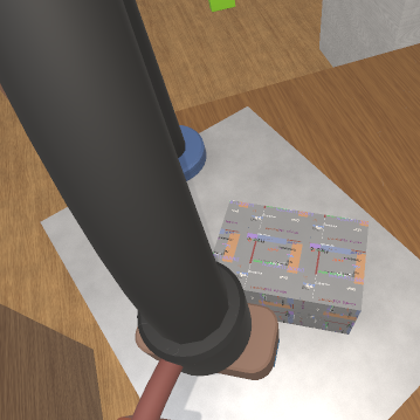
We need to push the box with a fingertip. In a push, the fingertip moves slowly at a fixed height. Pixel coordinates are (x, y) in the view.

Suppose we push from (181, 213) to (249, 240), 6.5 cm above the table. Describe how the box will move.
It slides along with almost no turn.
